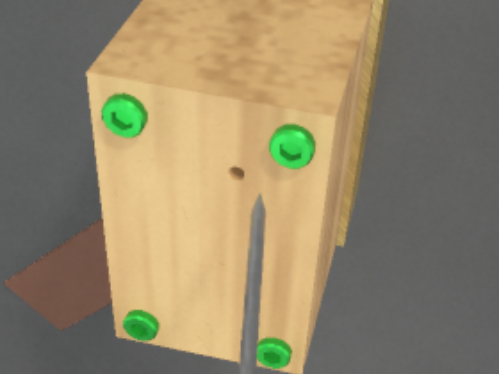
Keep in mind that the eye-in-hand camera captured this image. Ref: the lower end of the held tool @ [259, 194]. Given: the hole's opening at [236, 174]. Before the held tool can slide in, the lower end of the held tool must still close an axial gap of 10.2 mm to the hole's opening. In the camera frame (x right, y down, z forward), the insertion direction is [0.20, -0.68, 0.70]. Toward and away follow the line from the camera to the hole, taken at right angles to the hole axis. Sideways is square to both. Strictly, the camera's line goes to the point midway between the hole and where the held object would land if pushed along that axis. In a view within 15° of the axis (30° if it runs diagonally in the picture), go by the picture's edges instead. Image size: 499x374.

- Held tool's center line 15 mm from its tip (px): [253, 287]
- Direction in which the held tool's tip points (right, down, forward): [0.03, -0.85, 0.53]
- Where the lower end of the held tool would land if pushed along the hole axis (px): [276, 152]
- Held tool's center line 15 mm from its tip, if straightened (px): [231, 266]

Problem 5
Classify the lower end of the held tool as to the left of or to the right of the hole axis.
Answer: Right

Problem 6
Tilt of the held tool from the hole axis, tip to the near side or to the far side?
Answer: Near side

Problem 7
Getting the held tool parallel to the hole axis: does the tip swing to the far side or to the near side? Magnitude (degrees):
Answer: 10 degrees to the far side

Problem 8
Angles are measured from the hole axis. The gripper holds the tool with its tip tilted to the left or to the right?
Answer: The tip is tilted to the left.

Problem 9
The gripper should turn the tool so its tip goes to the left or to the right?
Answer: So the tip goes to the right.

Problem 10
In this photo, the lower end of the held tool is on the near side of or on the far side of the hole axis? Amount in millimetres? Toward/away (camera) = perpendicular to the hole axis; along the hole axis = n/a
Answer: 6.5 mm to the near side

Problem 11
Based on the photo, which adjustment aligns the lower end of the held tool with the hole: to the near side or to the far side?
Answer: Far side
